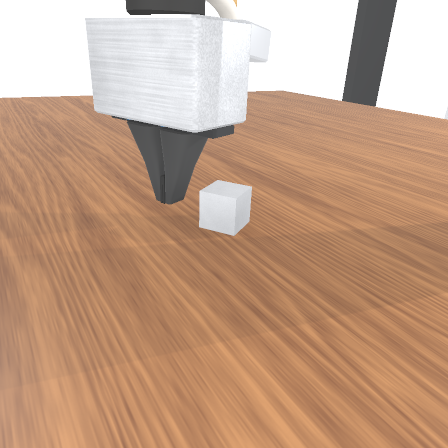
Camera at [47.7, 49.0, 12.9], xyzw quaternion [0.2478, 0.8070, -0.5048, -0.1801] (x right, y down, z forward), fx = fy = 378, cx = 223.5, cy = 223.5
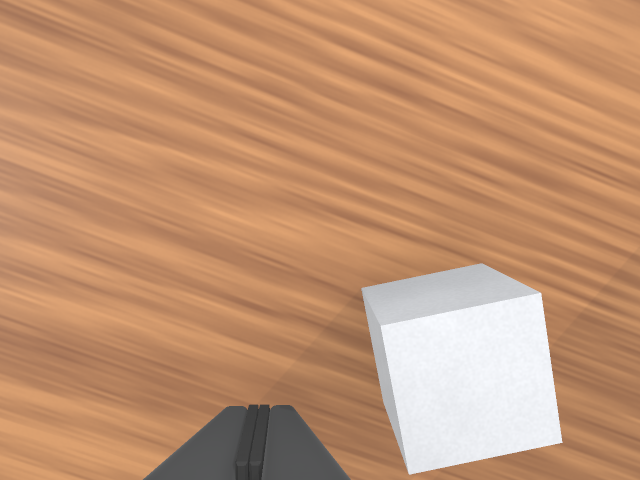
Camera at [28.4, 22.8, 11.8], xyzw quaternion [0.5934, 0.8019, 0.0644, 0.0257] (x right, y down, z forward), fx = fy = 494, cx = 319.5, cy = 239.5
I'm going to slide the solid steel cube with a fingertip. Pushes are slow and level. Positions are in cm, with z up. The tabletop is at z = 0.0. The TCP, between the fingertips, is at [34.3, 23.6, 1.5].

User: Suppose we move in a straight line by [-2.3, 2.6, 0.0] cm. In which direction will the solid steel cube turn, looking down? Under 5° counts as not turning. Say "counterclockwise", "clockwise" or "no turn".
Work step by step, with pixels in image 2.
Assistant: The push goes from [260, 440] to [402, 376].
In image 2, it goes mostly right.
The center of mass is at [449, 356].
The push's line passes through the center of mass.
Pushing right, through the center of mass, slides it with almost no turn.
Answer: no turn
